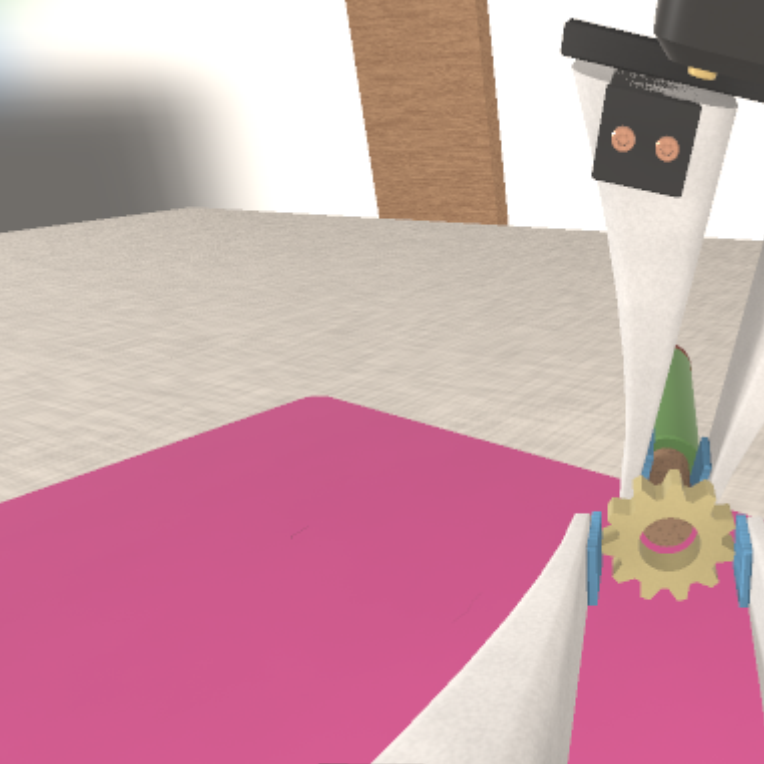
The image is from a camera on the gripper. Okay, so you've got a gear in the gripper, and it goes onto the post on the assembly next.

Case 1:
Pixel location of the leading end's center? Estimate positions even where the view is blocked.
[668, 528]

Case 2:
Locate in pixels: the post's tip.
[667, 524]

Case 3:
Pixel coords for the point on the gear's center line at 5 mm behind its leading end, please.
[669, 539]

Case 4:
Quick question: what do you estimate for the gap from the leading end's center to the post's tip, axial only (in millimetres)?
9.0

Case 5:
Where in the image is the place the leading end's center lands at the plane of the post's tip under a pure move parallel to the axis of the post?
[667, 508]

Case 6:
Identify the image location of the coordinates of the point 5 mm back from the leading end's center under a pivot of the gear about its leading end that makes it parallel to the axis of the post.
[668, 539]

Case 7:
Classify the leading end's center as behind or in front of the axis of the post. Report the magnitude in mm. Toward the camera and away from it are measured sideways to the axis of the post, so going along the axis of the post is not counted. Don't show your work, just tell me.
4.4 mm in front

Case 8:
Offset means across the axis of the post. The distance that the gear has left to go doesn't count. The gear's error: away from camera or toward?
Toward the camera.

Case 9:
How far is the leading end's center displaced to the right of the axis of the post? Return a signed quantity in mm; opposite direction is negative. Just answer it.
+0.1

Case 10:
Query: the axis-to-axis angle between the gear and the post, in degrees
2.6
